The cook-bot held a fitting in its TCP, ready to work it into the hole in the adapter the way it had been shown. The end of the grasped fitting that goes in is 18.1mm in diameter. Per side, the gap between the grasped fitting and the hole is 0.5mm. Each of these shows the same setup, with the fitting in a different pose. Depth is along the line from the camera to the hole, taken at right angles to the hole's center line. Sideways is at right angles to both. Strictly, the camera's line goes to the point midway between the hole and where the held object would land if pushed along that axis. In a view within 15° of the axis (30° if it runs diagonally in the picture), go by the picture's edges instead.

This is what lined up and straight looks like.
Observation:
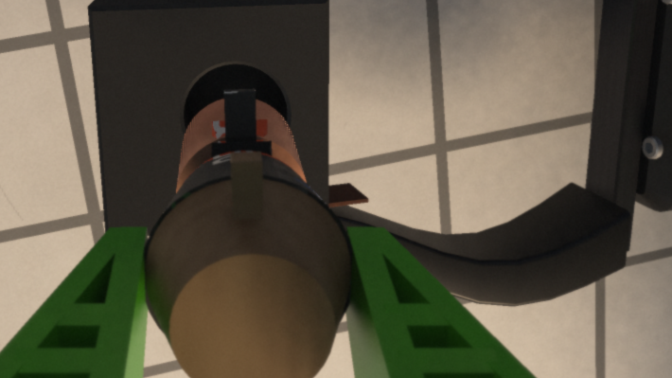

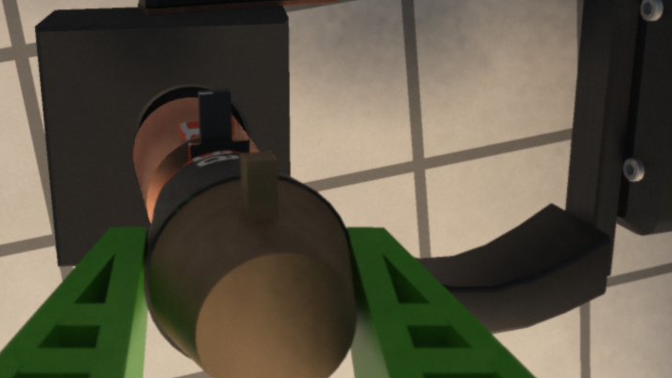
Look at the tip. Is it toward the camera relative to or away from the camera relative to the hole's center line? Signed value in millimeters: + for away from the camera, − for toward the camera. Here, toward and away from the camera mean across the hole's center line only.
-2

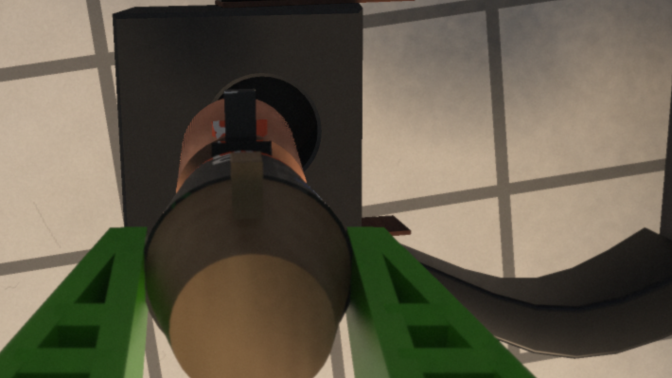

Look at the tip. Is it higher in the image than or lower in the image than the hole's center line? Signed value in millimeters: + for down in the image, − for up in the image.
1

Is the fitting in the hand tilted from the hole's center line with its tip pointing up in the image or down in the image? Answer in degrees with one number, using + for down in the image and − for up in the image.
-4

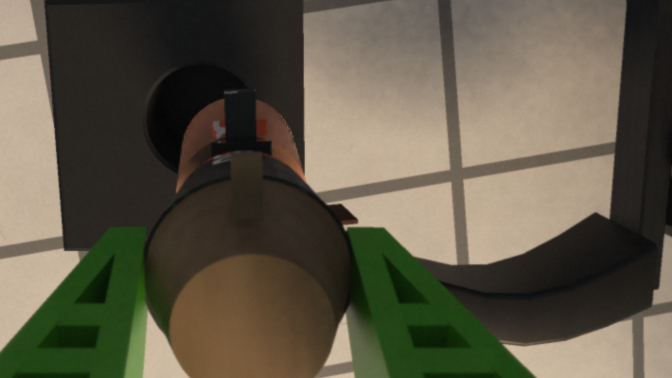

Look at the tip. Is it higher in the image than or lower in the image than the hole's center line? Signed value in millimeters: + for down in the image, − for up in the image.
3

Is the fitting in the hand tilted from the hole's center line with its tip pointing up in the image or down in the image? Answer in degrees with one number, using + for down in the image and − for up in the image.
-3

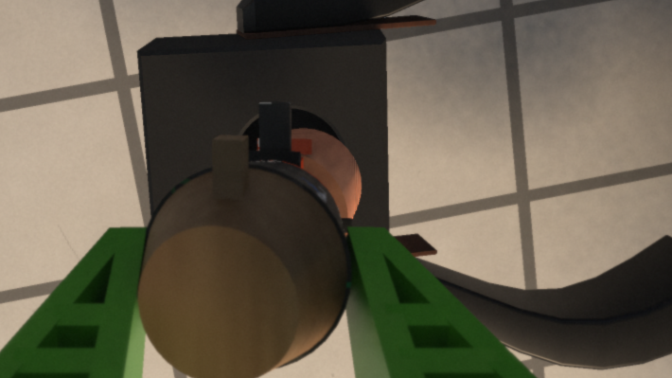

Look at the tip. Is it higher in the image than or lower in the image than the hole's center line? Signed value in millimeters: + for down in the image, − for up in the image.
0

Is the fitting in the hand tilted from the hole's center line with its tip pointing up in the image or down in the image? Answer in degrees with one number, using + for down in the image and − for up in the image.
4

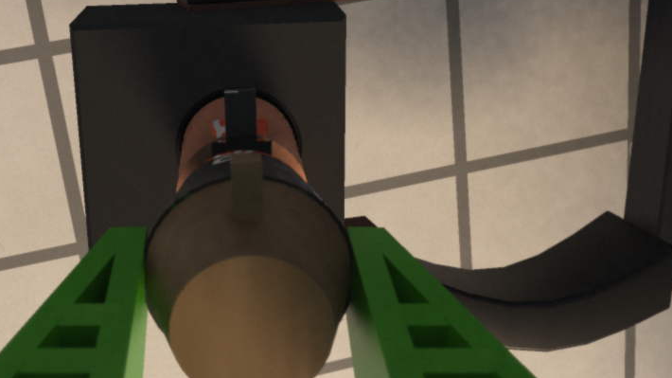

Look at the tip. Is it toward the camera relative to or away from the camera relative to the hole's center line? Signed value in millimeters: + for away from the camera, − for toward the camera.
0

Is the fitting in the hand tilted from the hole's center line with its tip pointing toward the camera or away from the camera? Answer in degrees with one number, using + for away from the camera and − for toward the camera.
0

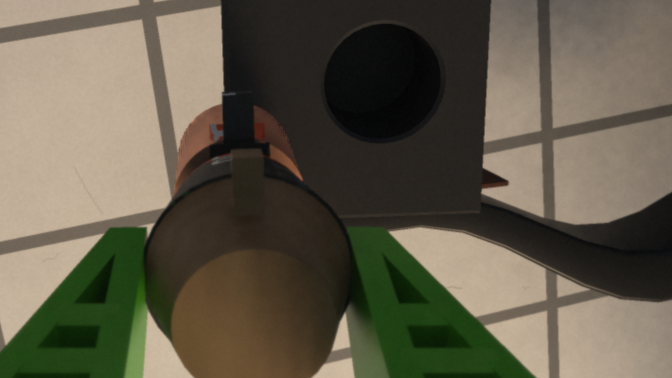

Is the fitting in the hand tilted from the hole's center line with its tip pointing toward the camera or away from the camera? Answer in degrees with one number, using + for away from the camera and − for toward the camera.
0

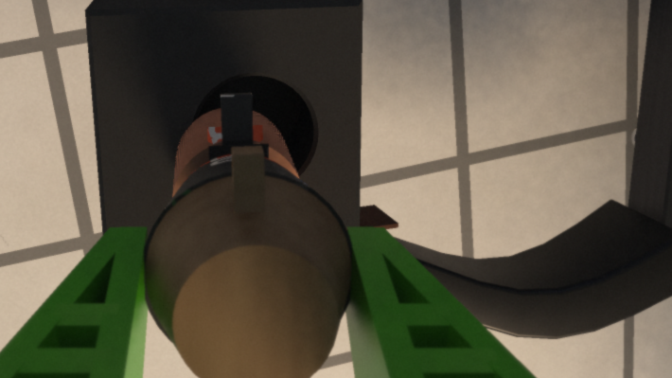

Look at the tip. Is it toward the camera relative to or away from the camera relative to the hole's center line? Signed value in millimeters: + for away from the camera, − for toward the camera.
3

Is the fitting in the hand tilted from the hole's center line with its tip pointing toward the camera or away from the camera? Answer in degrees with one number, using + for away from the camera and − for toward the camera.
2
